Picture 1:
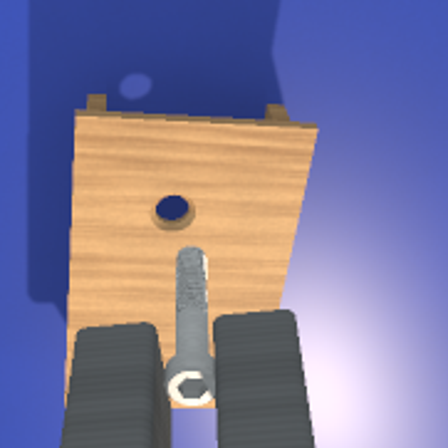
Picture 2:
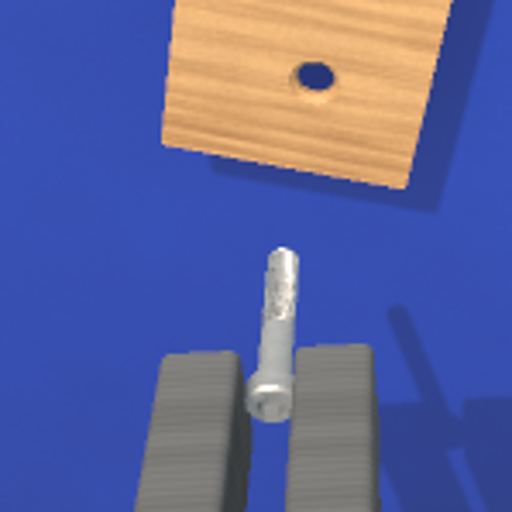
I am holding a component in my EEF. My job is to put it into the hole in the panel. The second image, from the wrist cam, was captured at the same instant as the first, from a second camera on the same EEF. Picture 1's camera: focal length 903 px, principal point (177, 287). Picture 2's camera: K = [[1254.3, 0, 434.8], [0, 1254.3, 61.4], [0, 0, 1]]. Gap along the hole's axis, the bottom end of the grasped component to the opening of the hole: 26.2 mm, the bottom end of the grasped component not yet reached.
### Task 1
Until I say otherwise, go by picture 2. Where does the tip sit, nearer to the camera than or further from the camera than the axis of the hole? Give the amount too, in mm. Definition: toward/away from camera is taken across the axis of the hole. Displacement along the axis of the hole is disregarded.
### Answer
9.9 mm further

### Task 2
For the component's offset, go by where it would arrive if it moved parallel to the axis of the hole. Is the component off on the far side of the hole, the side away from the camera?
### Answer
Yes

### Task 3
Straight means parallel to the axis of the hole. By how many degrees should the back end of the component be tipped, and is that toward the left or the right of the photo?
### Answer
5°, toward the left.

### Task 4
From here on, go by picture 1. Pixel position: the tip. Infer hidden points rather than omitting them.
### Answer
(191, 257)

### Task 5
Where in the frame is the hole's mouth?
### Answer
(173, 212)

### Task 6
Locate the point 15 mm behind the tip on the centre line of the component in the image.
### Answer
(192, 332)

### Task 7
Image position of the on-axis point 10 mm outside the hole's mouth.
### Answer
(178, 248)

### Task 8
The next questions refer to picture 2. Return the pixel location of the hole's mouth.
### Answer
(314, 82)

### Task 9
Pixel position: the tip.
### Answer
(283, 259)

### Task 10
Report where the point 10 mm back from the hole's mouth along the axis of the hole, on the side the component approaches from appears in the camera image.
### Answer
(305, 124)

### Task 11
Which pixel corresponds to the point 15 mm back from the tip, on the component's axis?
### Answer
(276, 345)

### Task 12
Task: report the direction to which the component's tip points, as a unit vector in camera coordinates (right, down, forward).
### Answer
[-0.05, -0.55, 0.83]

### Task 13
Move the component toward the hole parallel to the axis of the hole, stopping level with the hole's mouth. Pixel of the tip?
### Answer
(309, 137)

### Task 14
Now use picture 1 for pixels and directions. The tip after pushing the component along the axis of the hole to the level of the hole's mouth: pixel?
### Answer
(175, 158)
